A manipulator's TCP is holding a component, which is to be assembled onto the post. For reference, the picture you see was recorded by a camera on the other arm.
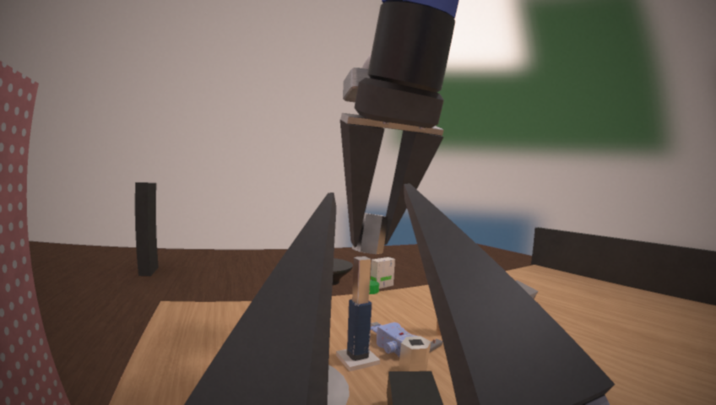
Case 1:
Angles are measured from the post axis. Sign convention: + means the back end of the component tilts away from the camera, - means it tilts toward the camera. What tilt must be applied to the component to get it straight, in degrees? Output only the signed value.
-3
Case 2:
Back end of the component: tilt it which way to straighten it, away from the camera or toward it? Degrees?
Toward the camera, 3°
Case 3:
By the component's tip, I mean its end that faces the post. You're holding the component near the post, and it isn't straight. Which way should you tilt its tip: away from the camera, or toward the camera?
away
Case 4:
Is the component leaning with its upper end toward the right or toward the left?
Its upper end is leaning toward the right.
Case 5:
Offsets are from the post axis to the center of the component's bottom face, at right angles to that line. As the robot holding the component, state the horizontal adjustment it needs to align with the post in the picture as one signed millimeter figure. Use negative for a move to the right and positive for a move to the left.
+4.6 mm
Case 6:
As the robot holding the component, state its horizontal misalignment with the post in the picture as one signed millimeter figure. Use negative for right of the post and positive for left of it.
-4.6 mm
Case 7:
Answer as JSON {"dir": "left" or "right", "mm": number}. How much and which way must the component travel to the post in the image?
{"dir": "left", "mm": 4.6}
